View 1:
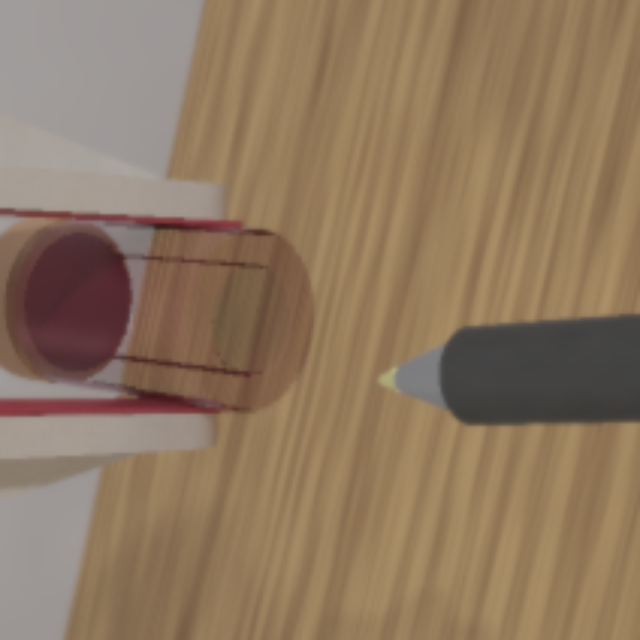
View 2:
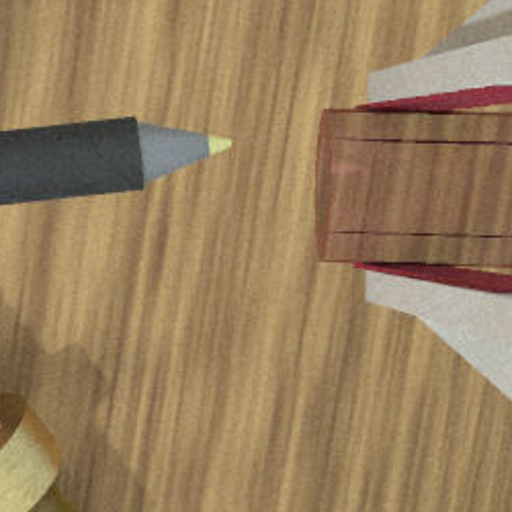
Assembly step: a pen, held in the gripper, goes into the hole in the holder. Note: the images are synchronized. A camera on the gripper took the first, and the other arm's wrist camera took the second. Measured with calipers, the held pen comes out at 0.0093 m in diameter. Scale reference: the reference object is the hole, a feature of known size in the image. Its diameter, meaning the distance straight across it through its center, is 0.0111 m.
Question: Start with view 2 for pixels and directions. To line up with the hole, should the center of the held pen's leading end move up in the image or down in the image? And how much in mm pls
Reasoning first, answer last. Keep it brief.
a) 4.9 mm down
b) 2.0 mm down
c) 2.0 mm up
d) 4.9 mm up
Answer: Leading end at x=231, y=142, hole at x=322, y=185
Gap along the axis ≈ 10.6 mm
Pushed straight in, it lands at x=317, y=144
Its miss has a component of 40.3 px up in the image
Scale that way ≈ 8.27 px/mm
Offset = 40.3 / 8.27 = 4.9 mm
Answer: a
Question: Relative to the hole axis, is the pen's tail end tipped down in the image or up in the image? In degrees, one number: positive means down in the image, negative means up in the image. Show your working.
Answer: Leading end at x=231, y=142
20 mm back along its center line: x=72, y=160
If it were straight, that would be at x=72, y=139
The difference has a component of 21.3 px down in the image
At about 7.94 px/mm, that's 21.3 / 7.94 = 2.7 mm
Its tail end leans asin(2.7 / 20) = 8° that way, so its leading end points up in the image
Answer: 8
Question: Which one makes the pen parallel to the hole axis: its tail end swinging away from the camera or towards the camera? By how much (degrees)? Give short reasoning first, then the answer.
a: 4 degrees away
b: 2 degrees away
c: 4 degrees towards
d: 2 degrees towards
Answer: If it were straight, the pen would be seen about 88° from end-on
It's seen about 84° from end-on
Its tail end leans 88 - 84 = 4° towards the camera, so its leading end points away from the camera
Answer: a
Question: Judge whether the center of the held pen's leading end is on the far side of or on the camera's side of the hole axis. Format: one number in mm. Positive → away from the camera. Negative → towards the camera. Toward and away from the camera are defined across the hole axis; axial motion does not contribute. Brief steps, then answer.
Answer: View 2: leading end at x=231, y=142, hole at x=322, y=185
View 1: leading end at x=382, y=380, hole at x=253, y=320
Let g be the gap along the axis, d the offset away from view 2's camera, and s the offset downward in view 2
s ≈ -4.9 mm
In view 2 it looks 11.3 mm out along the axis: 0.99 g + 0.1 d = 11.3
In view 1 it looks 13.0 mm out along the axis: 0.73 g + 0.68 d - 0.04 s = 13.0
Solving: g = 10.7 mm, d = 7.4 mm
Answer: 7.4
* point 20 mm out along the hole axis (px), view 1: x=414, y=337
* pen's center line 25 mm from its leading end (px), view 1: x=590, y=370
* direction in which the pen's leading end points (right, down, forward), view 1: [-0.70, 0.05, 0.71]
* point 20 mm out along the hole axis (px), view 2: x=152, y=180
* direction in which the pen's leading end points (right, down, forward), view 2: [0.99, -0.11, -0.01]
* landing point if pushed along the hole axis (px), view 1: x=300, y=369
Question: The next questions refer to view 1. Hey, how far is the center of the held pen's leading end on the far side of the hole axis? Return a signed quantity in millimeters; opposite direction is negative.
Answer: 7.8
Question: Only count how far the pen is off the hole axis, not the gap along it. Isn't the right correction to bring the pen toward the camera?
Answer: Yes
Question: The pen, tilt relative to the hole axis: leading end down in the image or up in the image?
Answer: down
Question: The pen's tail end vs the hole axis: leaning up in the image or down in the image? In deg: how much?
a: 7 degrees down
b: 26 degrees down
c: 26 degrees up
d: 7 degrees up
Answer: d
